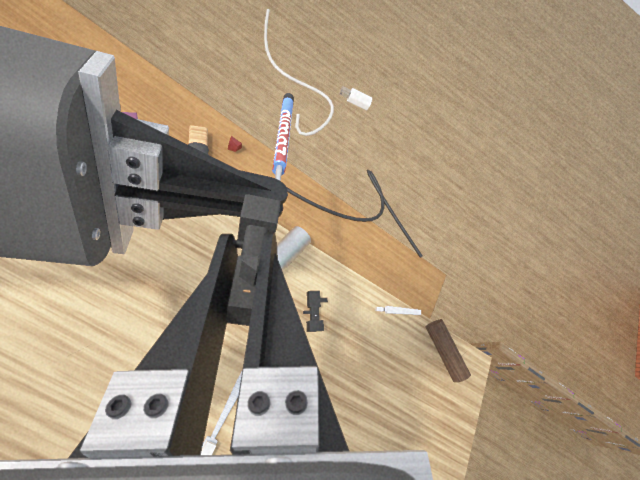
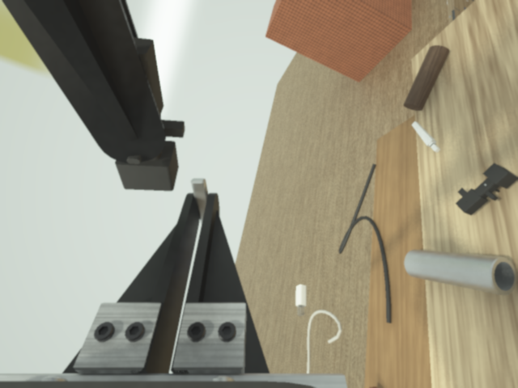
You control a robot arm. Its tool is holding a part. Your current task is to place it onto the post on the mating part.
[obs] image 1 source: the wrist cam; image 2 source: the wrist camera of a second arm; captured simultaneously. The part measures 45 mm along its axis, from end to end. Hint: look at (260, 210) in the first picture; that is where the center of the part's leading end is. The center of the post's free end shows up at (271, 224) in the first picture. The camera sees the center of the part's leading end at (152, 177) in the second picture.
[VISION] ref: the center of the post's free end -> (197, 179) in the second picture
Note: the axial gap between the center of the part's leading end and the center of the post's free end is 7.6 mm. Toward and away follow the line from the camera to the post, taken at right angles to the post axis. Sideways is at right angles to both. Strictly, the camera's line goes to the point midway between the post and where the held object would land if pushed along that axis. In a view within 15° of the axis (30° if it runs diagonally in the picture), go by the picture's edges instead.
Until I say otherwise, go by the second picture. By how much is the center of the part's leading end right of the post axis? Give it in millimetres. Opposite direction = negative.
-15.5
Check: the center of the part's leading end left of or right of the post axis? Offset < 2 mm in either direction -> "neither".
Left
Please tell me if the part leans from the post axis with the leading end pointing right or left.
Left
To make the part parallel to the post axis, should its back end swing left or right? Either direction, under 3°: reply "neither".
Left
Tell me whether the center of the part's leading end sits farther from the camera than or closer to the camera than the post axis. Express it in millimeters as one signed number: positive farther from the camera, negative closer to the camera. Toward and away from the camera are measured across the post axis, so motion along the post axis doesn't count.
-0.8
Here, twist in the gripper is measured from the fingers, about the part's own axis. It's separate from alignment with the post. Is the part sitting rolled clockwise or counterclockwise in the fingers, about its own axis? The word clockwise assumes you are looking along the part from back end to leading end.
Clockwise
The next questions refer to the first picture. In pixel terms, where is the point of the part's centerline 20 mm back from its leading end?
(253, 252)
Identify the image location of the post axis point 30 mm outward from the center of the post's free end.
(264, 279)
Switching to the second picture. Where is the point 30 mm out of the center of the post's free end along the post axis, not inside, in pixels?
(182, 112)
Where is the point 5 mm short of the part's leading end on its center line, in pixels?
(150, 166)
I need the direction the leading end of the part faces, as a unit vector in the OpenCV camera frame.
[-0.11, 0.67, 0.73]
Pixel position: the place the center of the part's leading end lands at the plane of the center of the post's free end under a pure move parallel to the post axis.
(158, 191)
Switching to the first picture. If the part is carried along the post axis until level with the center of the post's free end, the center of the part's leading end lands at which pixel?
(262, 198)
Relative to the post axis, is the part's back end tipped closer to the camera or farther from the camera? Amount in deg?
6° farther
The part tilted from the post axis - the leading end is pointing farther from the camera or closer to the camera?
Closer
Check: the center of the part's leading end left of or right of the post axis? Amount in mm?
5.4 mm left
